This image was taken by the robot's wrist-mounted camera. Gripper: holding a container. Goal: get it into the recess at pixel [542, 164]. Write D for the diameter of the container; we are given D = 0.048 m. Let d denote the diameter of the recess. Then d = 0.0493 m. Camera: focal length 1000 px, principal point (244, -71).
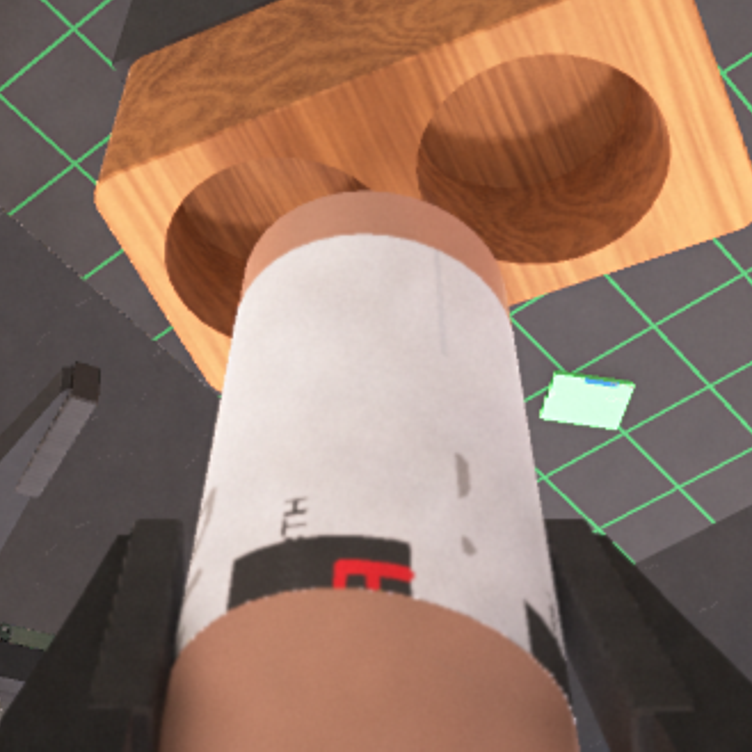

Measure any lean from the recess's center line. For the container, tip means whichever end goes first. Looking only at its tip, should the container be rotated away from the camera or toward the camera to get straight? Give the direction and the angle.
Toward the camera, 2°
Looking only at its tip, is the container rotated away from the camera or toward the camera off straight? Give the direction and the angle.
Away from the camera, 2°
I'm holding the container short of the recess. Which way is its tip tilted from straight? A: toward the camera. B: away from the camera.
B
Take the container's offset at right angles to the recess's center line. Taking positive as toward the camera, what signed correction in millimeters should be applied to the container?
+6 mm
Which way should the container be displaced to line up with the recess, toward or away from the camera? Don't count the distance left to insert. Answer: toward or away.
toward
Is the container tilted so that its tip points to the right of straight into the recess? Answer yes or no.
yes
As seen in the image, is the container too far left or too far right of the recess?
Too far left
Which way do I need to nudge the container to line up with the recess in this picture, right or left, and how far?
Right, 37 mm
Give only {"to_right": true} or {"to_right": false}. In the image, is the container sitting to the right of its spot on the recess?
{"to_right": false}
